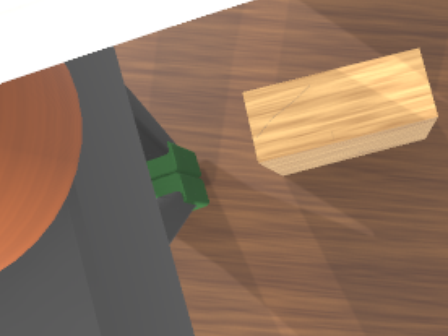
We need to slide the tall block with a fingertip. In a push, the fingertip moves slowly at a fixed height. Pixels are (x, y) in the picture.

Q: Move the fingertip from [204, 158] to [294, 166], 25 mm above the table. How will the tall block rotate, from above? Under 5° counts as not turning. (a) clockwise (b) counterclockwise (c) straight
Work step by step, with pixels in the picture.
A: In the picture, it goes mostly right.
The center of mass is at [344, 118].
The push's line passes below the center of mass.
Pushing right, below the center of mass, turns it counterclockwise.
Answer: b
